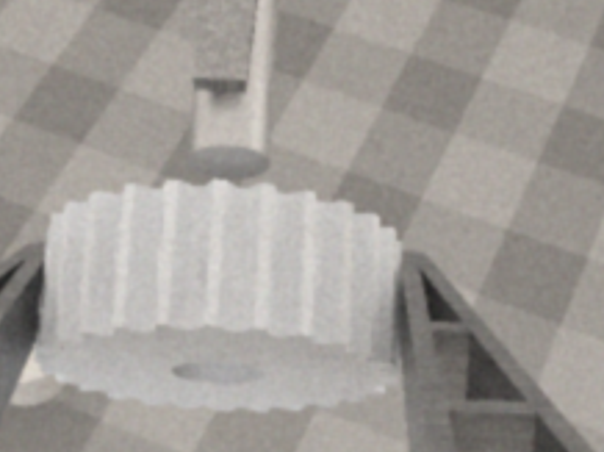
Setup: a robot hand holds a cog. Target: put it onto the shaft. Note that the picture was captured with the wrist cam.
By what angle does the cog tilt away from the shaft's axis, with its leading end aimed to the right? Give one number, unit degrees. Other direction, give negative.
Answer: 0
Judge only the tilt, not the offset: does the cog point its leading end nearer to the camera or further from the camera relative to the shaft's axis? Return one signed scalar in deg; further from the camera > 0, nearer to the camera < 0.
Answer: -3
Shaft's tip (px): [229, 162]
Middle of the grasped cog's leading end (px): [225, 243]
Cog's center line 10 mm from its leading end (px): [221, 323]
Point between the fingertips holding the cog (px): [227, 271]
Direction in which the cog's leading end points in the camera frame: [0.03, -0.93, 0.36]
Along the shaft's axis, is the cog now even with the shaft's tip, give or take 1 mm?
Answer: No
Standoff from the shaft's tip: 1.08 cm
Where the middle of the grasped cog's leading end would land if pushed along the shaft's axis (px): [230, 162]
